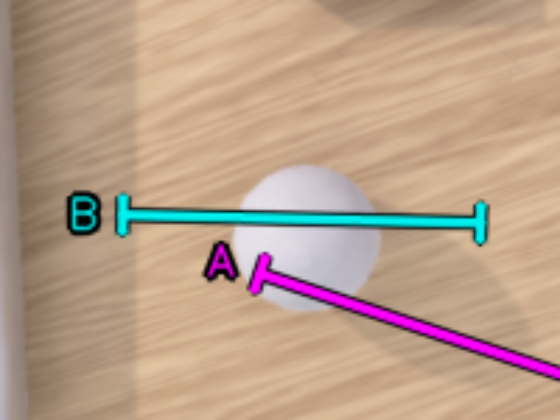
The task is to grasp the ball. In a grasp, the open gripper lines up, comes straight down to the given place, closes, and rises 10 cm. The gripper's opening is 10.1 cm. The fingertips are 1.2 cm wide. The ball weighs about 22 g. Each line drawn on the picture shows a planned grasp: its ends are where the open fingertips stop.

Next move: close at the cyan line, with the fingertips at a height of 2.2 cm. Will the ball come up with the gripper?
Yes.
